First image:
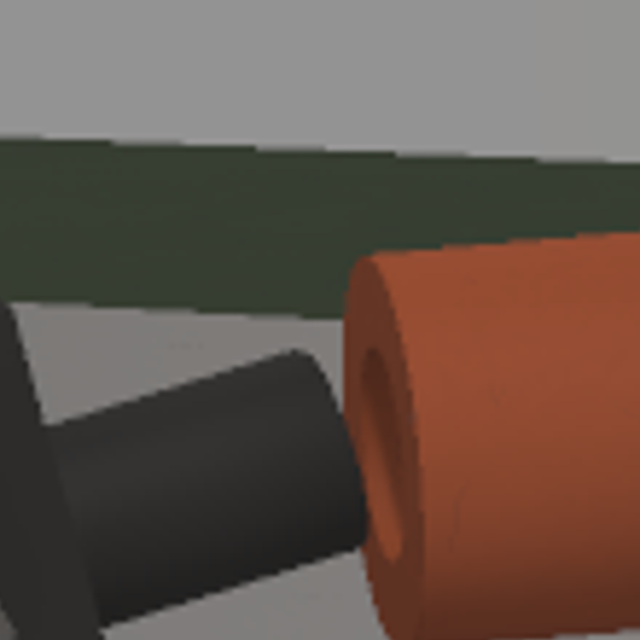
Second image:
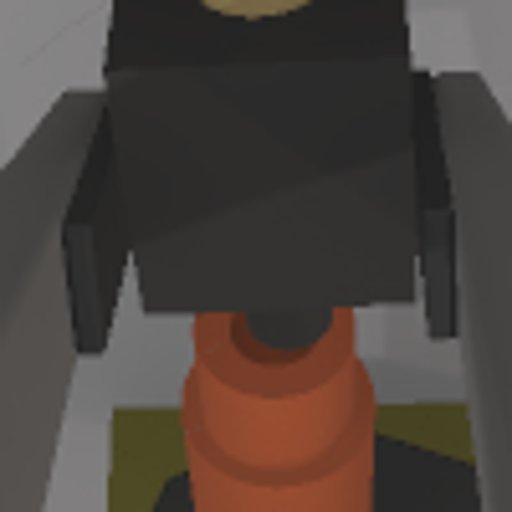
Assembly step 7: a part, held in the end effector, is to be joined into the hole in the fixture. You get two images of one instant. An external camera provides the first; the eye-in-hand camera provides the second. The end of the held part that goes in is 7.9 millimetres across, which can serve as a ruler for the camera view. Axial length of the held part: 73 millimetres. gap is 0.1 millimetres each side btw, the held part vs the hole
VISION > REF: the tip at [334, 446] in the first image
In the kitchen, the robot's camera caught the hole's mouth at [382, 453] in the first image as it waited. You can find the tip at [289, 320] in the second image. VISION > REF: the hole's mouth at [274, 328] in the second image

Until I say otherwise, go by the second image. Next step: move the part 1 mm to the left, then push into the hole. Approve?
Not yet. Tilt the part's tail end 3° to the right and 12° toward the viewer, pivoting on its tip. Then make that move, and push it straight in.
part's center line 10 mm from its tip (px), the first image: [83, 524]
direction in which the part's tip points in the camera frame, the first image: [0.95, -0.28, 0.12]
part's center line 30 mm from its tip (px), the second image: [265, 49]
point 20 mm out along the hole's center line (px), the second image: [268, 193]
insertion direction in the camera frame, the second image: [-0.05, 0.66, 0.75]
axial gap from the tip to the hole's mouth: 2 mm
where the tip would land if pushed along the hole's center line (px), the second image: [290, 329]
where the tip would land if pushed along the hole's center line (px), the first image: [374, 443]
